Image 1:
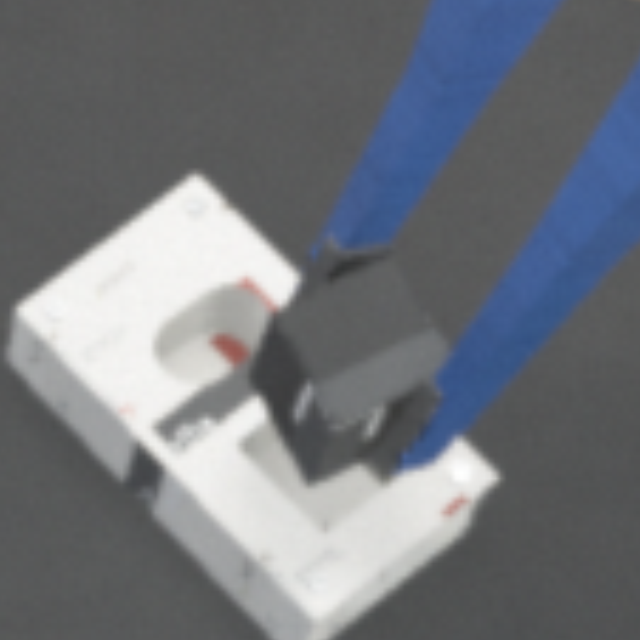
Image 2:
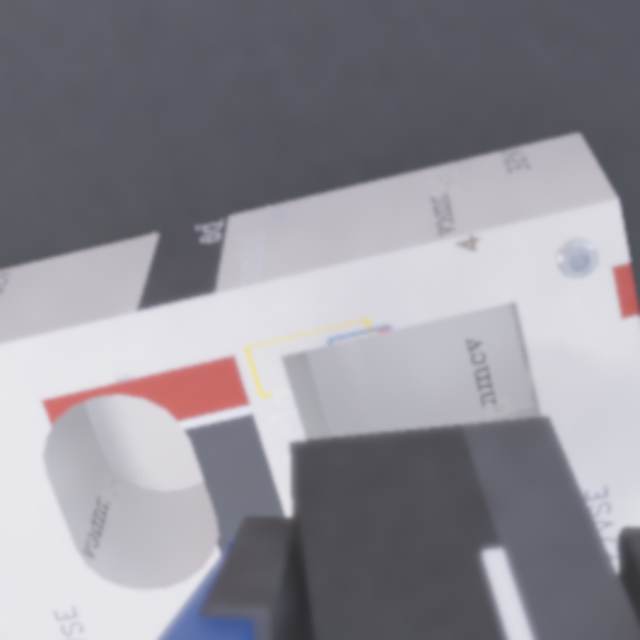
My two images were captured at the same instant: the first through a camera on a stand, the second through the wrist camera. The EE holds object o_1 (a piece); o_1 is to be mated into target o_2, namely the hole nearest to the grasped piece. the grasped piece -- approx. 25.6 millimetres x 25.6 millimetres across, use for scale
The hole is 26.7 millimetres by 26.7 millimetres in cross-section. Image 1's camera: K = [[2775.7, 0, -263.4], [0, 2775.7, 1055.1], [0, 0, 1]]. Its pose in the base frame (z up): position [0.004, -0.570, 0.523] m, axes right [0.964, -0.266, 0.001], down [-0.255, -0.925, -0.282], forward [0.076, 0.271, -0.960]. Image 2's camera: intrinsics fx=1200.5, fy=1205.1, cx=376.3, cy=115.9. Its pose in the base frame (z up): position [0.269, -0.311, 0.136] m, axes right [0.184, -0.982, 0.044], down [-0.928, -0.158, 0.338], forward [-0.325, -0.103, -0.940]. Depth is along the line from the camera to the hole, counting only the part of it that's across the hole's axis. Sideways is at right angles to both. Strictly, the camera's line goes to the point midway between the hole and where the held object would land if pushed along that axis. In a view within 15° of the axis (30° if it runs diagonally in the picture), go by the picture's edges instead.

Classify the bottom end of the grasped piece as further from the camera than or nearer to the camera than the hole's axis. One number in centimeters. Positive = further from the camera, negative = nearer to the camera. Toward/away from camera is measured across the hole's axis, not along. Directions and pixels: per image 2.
+0.04

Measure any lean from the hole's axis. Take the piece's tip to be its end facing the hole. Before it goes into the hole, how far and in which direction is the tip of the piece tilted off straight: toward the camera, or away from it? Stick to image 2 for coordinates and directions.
7° toward the camera

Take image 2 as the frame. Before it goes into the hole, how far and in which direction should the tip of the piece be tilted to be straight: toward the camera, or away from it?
7° away from the camera

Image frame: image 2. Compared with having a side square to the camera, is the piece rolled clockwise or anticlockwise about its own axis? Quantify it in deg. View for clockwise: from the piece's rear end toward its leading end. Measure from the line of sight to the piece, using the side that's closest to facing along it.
clockwise, 12 deg

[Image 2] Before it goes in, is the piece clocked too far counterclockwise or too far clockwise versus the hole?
clockwise

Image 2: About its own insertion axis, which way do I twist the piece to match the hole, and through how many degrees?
Counterclockwise, through 13 degrees.

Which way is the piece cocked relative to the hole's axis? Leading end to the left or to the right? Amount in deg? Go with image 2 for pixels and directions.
left, 6 deg

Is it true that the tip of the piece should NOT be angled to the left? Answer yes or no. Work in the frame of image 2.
yes
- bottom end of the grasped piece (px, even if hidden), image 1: [334, 406]
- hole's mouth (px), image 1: [327, 451]
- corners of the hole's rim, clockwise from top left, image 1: [233, 442], [330, 368], [420, 459], [323, 535]
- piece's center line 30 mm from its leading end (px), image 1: [360, 347]
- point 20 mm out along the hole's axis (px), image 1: [348, 400]
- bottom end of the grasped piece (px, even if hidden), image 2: [415, 520]
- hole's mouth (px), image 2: [424, 429]
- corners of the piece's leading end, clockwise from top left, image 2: [297, 441], [537, 417], [521, 591], [301, 618]
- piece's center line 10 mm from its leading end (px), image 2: [435, 598]
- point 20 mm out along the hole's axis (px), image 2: [441, 548]
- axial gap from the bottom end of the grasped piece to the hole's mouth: 1.50 cm
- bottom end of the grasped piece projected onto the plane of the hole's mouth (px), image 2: [406, 434]
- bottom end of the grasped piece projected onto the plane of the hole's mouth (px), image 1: [319, 444]

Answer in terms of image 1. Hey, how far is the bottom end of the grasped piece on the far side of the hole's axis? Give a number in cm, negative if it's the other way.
+0.09

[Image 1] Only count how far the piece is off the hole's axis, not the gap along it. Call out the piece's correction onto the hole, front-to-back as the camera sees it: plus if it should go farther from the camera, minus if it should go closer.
-0.9 mm
